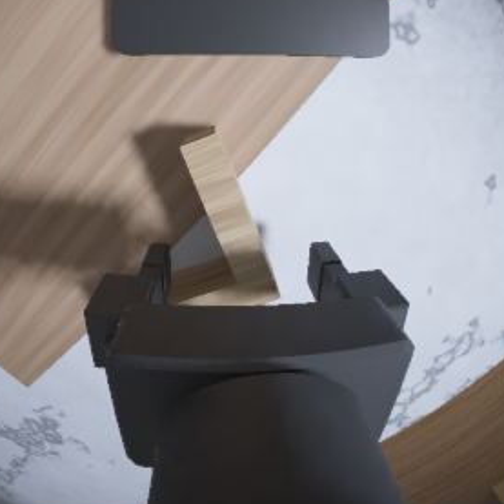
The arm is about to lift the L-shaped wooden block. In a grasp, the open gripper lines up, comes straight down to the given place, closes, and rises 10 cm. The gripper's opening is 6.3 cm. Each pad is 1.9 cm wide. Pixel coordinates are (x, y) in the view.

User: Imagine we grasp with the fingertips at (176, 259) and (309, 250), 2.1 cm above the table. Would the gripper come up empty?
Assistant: No
